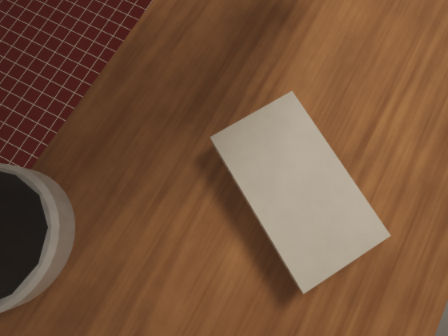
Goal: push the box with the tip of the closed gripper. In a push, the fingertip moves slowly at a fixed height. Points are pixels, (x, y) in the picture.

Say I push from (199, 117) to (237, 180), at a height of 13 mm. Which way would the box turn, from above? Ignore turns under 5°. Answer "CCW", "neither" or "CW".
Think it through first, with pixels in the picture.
In the picture, it goes mostly down.
The center of mass is at (294, 186).
The push's line passes left of the center of mass.
Pushing down, left of the center of mass, turns it counterclockwise.
Answer: CCW
